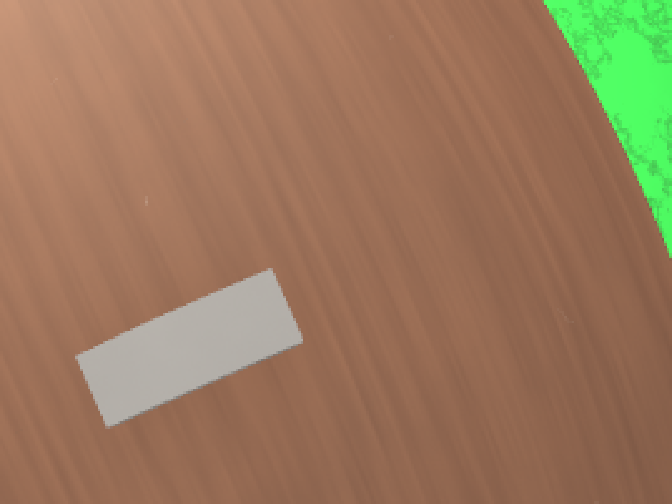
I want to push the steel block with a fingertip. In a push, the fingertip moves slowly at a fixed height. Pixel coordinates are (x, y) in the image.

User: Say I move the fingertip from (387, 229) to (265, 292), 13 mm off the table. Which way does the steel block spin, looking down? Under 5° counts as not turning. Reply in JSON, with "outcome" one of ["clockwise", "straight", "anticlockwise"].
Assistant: {"outcome": "straight"}
